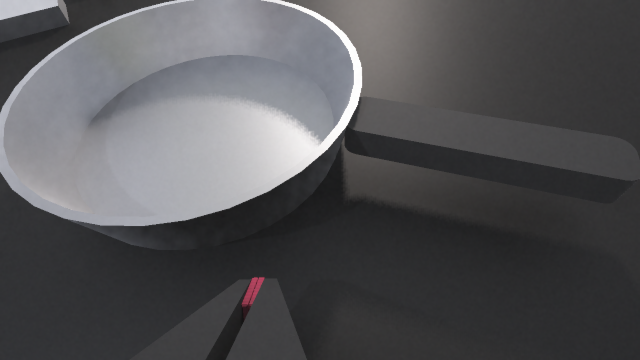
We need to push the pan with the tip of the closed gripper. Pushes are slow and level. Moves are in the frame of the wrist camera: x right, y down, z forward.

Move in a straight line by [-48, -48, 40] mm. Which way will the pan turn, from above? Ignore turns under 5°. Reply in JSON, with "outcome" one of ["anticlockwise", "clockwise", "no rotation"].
{"outcome": "clockwise"}

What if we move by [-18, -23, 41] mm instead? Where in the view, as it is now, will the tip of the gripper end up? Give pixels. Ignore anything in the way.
[235, 213]

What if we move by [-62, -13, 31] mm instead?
[122, 240]

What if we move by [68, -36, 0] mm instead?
[470, 185]
